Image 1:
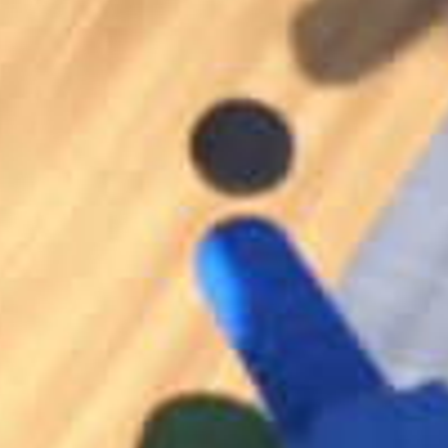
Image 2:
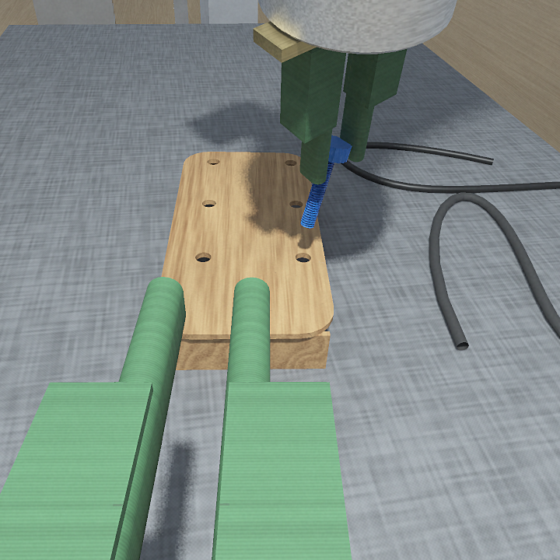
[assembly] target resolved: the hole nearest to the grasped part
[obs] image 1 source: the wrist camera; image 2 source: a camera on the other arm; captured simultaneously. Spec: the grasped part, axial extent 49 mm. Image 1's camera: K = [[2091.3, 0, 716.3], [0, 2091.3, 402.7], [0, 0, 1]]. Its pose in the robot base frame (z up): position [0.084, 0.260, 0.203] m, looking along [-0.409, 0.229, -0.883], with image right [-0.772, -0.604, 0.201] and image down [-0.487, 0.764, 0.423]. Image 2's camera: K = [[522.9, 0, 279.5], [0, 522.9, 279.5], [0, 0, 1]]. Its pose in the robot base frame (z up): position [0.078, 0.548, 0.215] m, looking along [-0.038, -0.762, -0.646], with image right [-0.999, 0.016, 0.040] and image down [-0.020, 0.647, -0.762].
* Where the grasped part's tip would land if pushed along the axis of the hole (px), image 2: (304, 258)
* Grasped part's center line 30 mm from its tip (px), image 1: (353, 438)
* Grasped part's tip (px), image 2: (307, 224)
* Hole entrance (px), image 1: (242, 148)
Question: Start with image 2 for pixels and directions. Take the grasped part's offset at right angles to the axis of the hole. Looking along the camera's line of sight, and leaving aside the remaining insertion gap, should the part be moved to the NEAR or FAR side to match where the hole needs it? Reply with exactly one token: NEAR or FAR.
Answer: FAR
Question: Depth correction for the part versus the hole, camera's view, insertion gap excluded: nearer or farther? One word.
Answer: farther
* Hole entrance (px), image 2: (303, 257)
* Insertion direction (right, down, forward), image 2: [-0.04, 0.76, 0.65]
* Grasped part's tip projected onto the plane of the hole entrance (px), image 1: (242, 159)
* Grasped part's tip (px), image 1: (242, 259)
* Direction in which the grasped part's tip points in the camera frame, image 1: [-0.42, -0.44, 0.80]
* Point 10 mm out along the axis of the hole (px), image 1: (242, 187)
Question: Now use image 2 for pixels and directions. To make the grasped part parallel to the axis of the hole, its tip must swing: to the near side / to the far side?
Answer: Far side
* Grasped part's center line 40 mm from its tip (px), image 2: (328, 157)
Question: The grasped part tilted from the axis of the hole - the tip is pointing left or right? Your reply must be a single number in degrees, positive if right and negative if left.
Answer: -11.3
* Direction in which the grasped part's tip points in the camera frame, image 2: [-0.24, 0.80, 0.54]
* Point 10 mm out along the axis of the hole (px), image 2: (304, 243)
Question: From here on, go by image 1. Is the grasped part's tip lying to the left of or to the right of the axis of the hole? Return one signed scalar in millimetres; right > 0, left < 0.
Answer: 0.0
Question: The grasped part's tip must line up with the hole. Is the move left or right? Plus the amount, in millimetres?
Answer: 0.0 mm
